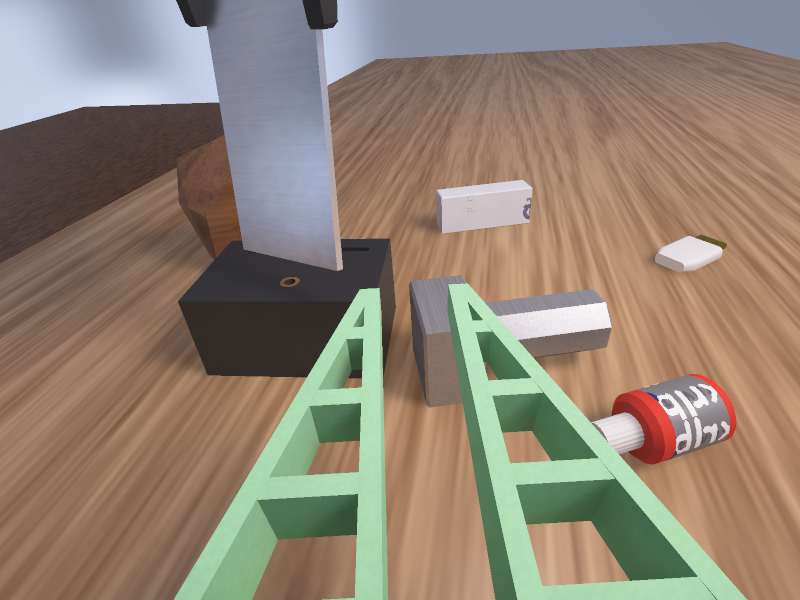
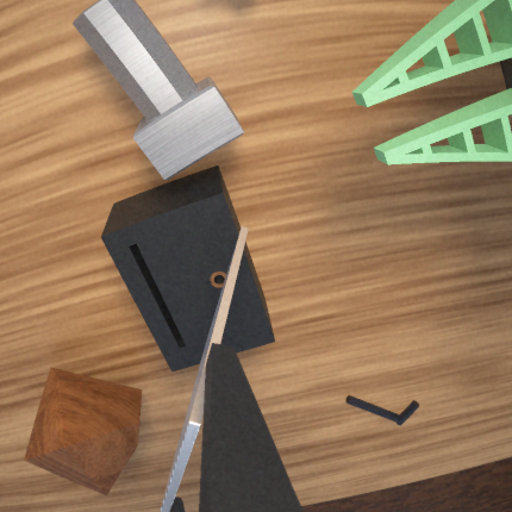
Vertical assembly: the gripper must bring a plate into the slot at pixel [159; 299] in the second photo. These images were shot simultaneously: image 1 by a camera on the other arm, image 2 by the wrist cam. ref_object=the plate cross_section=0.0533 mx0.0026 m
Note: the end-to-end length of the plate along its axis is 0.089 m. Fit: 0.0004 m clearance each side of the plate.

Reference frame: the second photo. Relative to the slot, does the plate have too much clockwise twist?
Yes.
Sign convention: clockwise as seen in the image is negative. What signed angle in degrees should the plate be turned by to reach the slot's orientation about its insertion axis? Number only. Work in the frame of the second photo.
33
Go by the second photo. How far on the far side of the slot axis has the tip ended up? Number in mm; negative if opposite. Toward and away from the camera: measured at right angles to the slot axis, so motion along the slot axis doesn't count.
-13.2
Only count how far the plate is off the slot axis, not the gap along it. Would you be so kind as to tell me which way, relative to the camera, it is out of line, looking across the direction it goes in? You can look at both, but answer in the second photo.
Toward the camera
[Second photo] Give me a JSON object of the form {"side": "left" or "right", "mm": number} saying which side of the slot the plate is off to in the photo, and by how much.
{"side": "right", "mm": 26.8}
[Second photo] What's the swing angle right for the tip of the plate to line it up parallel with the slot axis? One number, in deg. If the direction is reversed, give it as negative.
-12
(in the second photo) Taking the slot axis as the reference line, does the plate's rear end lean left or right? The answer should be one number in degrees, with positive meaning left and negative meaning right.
12
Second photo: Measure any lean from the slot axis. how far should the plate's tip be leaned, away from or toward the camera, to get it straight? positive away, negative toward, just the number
+4°
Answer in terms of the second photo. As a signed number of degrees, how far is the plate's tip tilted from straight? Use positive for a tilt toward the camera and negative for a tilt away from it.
+4°
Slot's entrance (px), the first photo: (307, 249)
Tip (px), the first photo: (288, 258)
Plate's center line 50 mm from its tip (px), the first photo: (269, 110)
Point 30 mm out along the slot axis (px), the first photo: (294, 182)
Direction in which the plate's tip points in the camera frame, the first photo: [0.04, 0.93, 0.36]
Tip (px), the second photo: (226, 285)
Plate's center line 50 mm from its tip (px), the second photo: (202, 377)
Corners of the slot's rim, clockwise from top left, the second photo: (128, 246), (136, 243), (186, 346), (179, 348)
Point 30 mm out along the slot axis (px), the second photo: (155, 342)
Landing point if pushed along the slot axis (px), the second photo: (224, 270)
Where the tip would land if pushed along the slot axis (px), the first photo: (295, 286)
